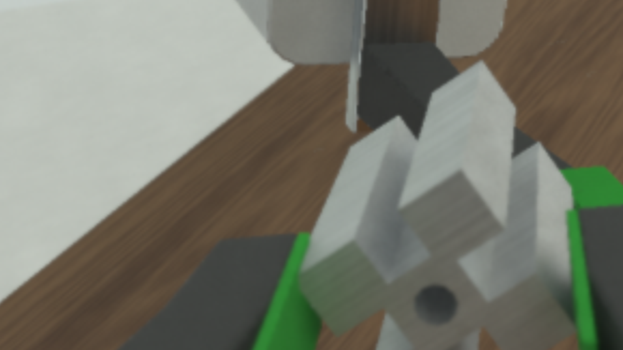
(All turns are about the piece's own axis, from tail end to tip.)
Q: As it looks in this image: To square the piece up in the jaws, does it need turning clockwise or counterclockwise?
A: Clockwise
